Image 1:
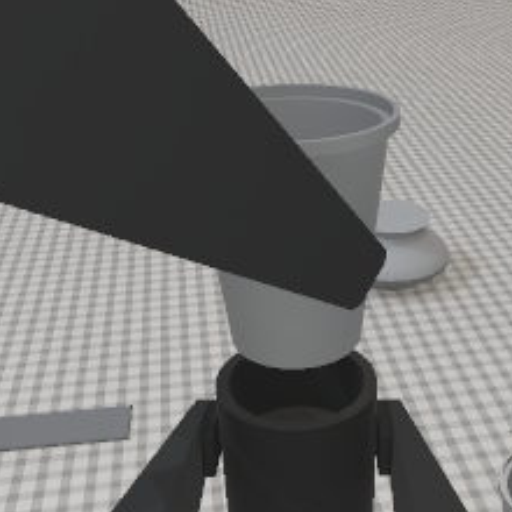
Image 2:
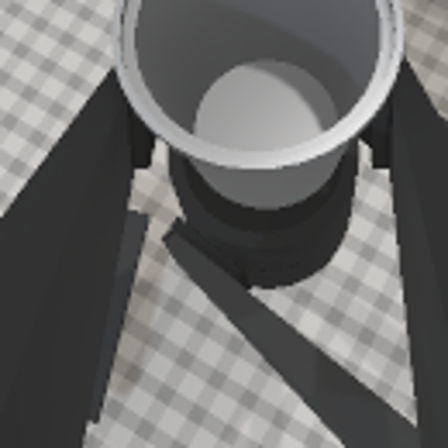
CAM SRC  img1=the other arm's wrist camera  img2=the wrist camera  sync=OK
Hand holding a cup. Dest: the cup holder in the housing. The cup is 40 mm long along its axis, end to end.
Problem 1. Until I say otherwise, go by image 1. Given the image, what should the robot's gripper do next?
It's lined up and straight, so push it straight in.

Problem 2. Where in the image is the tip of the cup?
(296,332)

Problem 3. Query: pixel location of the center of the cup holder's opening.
(296,379)

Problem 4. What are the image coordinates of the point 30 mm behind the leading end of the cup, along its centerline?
(290,171)

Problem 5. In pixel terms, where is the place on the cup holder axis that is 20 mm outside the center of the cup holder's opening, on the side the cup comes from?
(292,284)

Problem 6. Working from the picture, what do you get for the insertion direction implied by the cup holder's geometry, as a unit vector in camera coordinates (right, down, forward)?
[0.02, 0.87, 0.50]

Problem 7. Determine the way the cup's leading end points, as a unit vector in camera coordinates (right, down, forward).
[0.02, 0.87, 0.49]

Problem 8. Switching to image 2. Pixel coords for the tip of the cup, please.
(266,130)

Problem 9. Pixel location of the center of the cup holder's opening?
(263,150)

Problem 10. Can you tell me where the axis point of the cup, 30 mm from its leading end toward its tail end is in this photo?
(259,55)

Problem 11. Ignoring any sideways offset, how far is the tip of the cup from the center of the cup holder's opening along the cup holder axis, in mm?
11 mm

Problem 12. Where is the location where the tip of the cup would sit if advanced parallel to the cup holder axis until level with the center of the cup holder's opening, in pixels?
(268,151)

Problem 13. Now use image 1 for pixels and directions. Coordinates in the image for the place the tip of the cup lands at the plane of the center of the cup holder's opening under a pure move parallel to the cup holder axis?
(298,381)
